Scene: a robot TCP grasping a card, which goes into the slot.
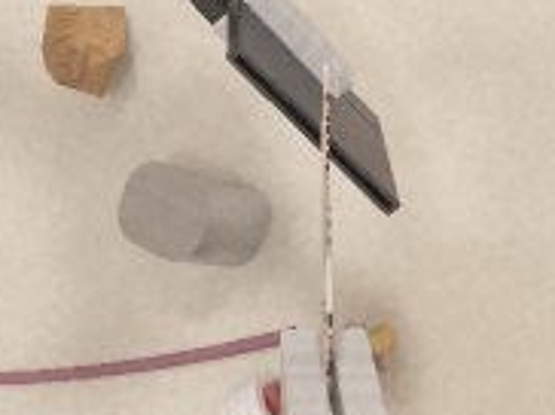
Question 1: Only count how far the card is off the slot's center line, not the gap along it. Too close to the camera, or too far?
Too far.
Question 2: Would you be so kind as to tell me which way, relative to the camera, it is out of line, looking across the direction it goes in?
Away from the camera
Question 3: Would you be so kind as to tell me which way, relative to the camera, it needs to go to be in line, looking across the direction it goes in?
Toward the camera
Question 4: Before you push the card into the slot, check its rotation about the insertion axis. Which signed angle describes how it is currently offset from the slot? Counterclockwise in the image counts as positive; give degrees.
-42.3°
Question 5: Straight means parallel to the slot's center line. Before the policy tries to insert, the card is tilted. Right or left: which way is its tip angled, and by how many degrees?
Right, 3.9 degrees
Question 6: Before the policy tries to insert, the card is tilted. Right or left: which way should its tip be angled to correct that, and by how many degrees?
Left, 3.9 degrees
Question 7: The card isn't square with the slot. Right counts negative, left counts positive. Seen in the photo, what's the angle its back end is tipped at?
3.9°
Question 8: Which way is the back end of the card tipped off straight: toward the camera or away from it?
The back end is tipped away from the camera.
